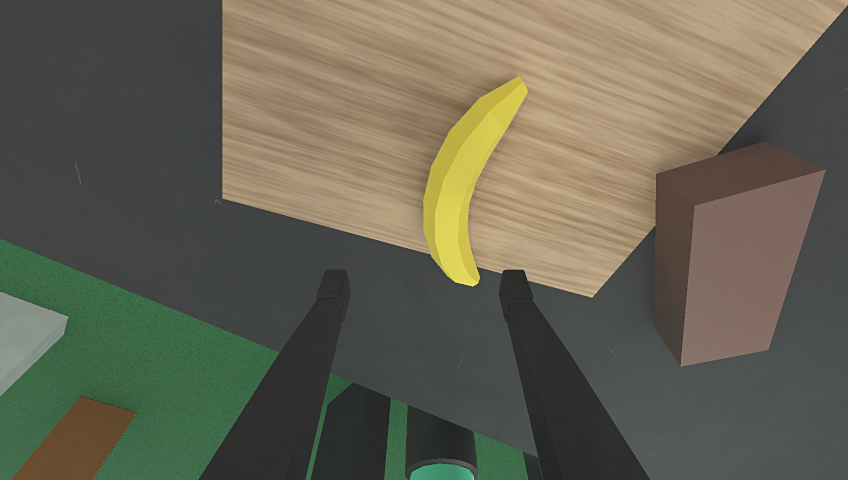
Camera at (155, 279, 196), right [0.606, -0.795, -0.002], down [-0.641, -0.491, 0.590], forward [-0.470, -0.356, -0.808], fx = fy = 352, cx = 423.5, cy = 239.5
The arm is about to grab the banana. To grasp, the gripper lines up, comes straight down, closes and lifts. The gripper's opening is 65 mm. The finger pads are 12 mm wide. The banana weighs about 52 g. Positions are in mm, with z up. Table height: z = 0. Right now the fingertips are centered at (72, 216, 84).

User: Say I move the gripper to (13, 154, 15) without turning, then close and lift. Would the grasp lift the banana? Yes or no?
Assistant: No
